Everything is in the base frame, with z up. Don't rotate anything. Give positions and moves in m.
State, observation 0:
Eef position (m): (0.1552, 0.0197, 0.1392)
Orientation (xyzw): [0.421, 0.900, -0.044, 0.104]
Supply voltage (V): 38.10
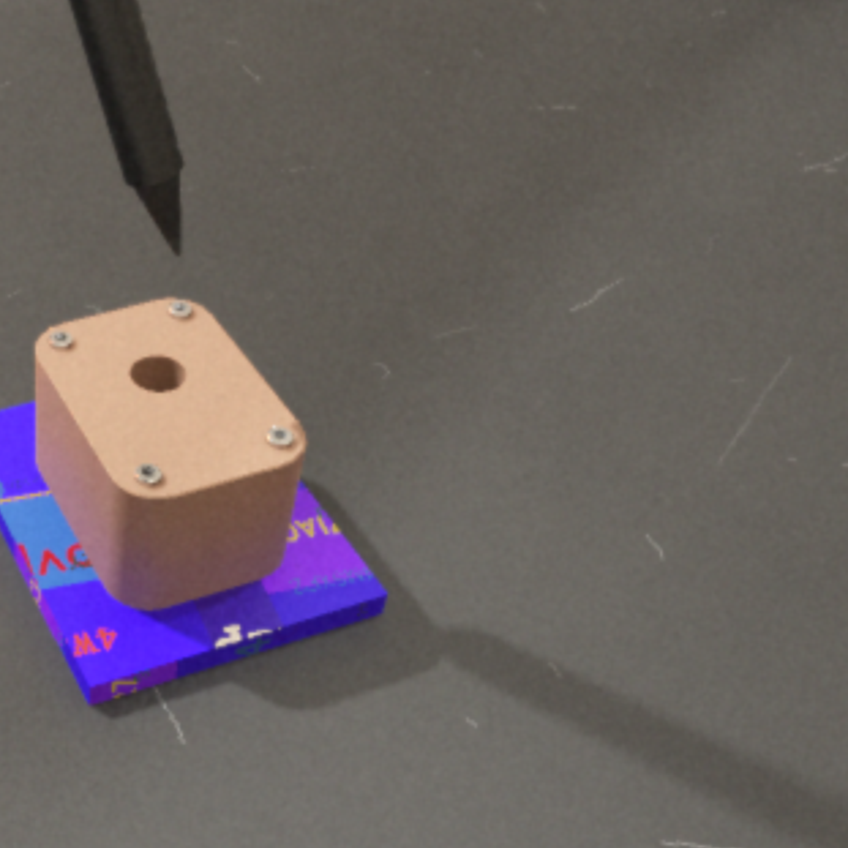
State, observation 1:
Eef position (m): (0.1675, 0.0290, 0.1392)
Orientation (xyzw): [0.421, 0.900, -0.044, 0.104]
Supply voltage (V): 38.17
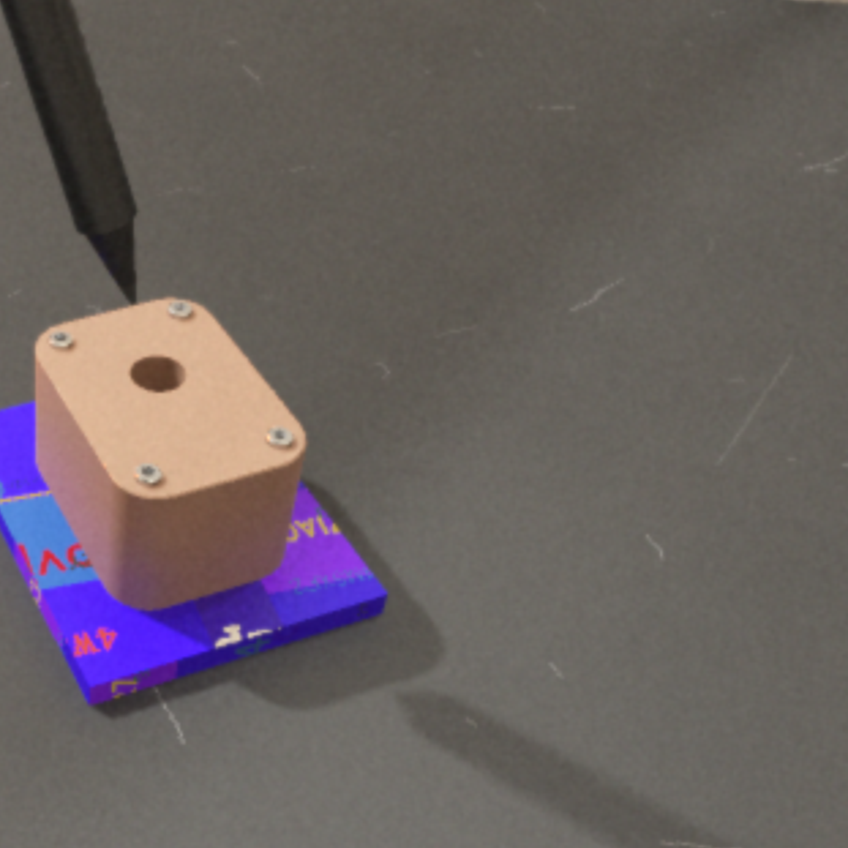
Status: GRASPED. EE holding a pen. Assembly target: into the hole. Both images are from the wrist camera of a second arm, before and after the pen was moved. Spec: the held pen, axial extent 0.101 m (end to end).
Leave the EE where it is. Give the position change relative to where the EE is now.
(0.0000, 0.0000, 0.0000)
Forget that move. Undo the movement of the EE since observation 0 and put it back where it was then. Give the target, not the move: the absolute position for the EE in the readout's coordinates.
(0.1552, 0.0197, 0.1392)
